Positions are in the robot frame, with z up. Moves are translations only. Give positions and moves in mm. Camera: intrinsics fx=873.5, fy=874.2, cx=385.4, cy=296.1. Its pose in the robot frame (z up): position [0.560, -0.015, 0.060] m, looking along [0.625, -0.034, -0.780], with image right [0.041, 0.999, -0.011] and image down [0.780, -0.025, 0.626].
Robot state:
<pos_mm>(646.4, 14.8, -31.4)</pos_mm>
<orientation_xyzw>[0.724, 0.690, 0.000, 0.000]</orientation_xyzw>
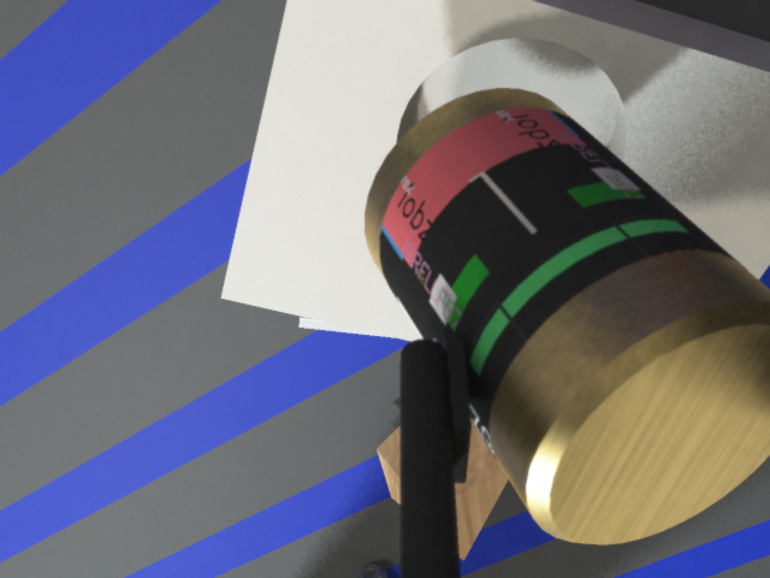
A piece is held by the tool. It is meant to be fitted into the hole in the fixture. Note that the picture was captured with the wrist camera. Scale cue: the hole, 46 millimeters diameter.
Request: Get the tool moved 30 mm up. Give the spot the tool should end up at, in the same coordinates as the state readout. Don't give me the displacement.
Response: (646.4, 14.8, -1.4)
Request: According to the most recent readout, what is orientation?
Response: [0.724, 0.690, 0.000, 0.000]
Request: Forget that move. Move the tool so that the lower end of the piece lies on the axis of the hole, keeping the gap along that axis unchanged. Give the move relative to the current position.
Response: (1.1, 9.0, 0.0)
